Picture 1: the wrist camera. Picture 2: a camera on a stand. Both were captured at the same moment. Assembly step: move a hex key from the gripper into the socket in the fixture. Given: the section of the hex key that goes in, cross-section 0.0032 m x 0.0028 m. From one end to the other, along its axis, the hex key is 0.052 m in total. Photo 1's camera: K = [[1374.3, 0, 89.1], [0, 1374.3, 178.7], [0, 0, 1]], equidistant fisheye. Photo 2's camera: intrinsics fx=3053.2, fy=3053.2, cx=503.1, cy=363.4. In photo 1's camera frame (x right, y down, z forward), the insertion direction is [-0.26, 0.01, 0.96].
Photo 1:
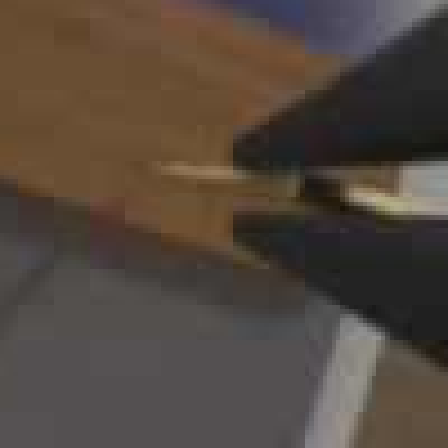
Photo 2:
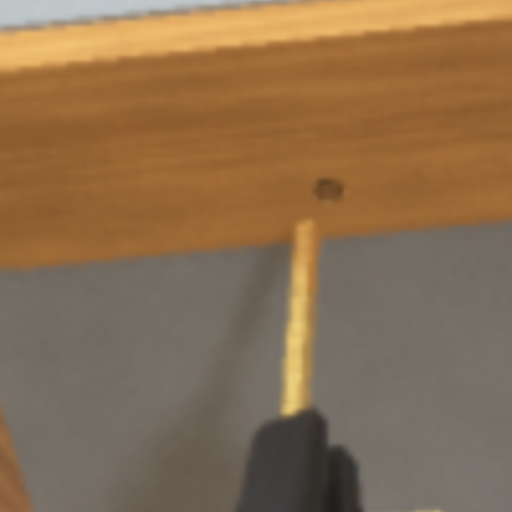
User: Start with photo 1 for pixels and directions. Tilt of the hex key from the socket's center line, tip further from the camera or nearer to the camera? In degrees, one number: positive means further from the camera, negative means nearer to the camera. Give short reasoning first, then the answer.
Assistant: If it were straight, the hex key would be seen about 18° from end-on
It's seen about 16° from end-on
Its tail end leans 18 - 16 = 2° nearer to the camera, so its tip points further from the camera
Answer: 2
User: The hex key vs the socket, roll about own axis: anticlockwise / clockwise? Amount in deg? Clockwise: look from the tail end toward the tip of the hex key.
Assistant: Unclear from this view: somewhere between 31° clockwise and 14° anticlockwise. I'd look again from closer, or from another side.
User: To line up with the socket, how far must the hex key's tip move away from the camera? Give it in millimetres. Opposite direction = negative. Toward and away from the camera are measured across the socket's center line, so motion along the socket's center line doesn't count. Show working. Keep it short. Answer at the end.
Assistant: Photo 1: tip at [159, 175], socket at [166, 175]
Photo 2: tip at [307, 228], socket at [328, 191]
Let g be the gap along the axis, d the offset away from photo 1's camera, and s the offset downward in photo 1
s ≈ 0.0 mm
In photo 1 it looks -0.9 mm out along the axis: 0.32 g + 0.95 d = -0.9
In photo 2 it looks 4.6 mm out along the axis: 0.64 g - 0.4 d + 0.66 s = 4.6
Solving: g = 5.4 mm, d = -2.8 mm
Answer: 2.8
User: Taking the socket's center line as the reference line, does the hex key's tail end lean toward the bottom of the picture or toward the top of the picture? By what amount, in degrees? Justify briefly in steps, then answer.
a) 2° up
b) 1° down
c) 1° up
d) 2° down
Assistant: Tip at [159, 175]
50 mm back along its center line: [306, 189]
If it were straight, that would be at [328, 167]
The difference has a component of 20.6 px toward the bottom of the picture
At about 10.88 px/mm, that's 20.6 / 10.88 = 1.9 mm
Its tail end leans asin(1.9 / 50) = 2° that way, so its tip points toward the top of the picture
Answer: d
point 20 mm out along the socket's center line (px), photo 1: [220, 172]
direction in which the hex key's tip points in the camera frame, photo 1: [-0.22, -0.03, 0.98]
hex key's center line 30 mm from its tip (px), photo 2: [295, 407]
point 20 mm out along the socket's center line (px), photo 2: [324, 299]
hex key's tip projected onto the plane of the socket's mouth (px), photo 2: [308, 199]
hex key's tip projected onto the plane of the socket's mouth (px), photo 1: [146, 176]
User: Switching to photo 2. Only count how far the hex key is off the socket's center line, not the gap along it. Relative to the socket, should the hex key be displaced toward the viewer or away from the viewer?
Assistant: Toward the viewer
